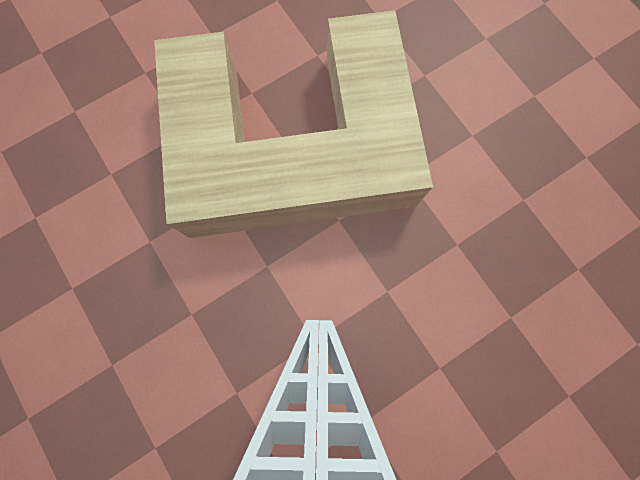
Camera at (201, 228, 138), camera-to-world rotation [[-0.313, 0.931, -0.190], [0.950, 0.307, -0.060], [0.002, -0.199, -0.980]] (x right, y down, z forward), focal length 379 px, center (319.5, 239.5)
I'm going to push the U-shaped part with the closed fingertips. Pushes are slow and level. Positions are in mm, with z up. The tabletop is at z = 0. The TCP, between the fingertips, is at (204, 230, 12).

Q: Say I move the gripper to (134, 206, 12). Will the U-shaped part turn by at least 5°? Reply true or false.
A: true
